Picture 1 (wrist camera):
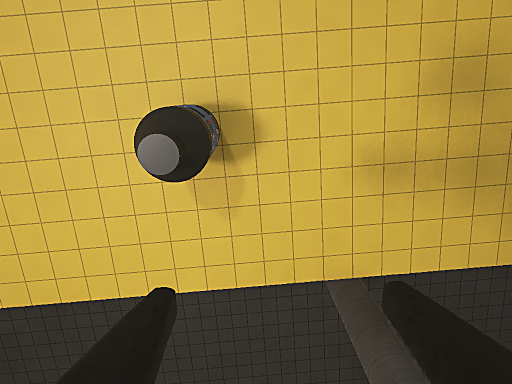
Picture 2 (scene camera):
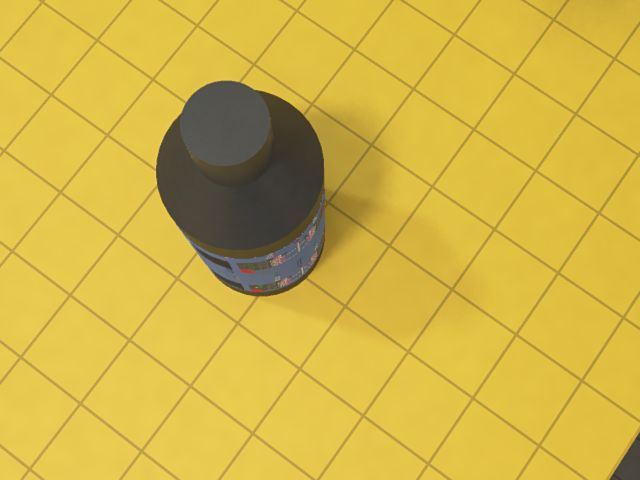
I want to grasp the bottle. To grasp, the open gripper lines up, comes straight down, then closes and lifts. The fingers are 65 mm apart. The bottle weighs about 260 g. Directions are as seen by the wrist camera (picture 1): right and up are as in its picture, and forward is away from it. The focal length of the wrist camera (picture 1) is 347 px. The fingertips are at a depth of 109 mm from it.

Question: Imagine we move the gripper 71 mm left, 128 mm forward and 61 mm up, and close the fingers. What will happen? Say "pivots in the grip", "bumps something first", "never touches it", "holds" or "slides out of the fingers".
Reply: holds

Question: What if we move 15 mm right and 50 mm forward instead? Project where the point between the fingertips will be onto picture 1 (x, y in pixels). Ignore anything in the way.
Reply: (304, 265)

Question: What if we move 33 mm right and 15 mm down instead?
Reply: (383, 347)

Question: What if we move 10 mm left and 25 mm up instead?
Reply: (248, 221)

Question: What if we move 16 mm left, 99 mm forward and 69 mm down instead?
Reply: (242, 362)

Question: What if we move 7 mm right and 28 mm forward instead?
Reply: (291, 277)

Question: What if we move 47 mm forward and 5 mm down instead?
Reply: (272, 278)
